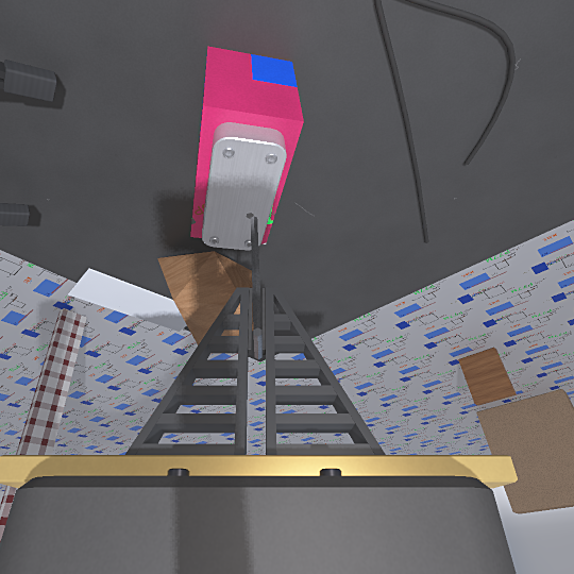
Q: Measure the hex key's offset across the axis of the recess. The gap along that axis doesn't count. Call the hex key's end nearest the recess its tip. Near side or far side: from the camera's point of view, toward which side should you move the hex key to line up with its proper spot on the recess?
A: Far side
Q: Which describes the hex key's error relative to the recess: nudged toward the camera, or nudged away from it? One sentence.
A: It's nudged toward the camera.
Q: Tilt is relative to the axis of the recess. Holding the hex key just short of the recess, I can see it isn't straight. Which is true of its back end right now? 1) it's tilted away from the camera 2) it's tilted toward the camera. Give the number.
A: 1
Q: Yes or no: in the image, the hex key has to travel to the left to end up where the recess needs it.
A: Yes
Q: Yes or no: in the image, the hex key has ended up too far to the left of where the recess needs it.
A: No
